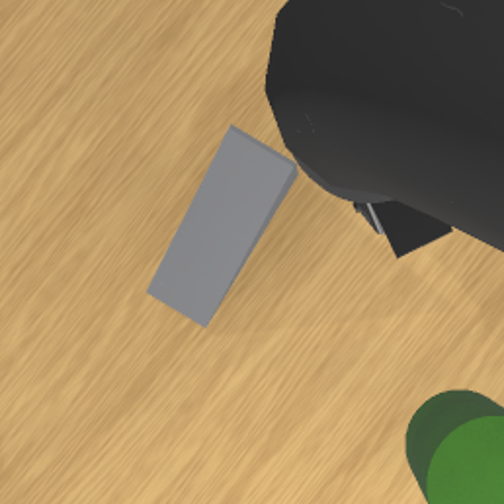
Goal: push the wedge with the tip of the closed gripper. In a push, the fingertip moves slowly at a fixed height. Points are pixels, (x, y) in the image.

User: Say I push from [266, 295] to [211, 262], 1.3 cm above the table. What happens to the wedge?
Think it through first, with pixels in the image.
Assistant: In the image, it goes mostly left.
The center of mass is at [233, 207].
The push's line passes below the center of mass.
Pushing left, below the center of mass, turns it clockwise.
Answer: It slides, and turns clockwise by about 25° (seen from above).
